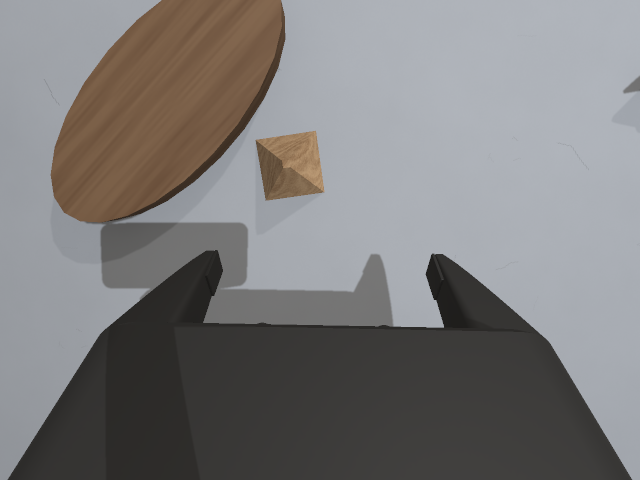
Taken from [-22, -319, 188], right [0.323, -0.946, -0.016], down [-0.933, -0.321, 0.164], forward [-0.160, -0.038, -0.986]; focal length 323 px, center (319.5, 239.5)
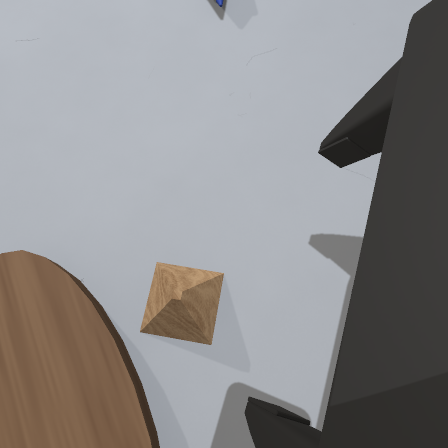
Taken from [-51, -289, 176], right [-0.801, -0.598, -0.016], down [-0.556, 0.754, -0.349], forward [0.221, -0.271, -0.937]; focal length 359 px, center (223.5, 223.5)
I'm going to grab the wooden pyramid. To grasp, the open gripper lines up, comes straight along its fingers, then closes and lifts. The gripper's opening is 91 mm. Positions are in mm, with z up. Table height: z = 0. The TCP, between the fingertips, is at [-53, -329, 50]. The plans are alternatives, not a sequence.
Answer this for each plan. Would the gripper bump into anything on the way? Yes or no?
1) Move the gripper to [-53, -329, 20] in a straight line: No
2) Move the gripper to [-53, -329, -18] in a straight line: Yes
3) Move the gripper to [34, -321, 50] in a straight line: No
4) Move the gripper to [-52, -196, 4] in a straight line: Yes
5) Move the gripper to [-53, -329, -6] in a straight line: Yes
